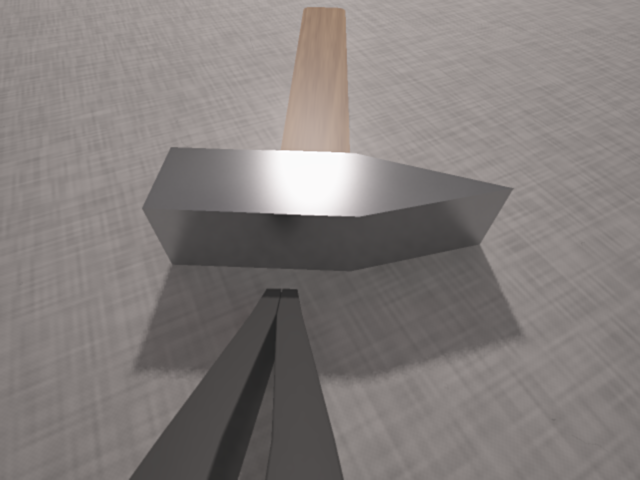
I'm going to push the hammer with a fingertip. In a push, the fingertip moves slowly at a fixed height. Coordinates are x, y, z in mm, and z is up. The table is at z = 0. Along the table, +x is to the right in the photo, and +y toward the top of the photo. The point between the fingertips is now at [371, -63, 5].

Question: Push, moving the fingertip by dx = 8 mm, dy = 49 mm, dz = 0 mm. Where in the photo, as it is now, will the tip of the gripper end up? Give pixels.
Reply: [309, 196]

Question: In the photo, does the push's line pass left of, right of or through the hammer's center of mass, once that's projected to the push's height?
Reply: Through it

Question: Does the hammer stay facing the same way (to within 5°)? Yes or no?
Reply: Yes
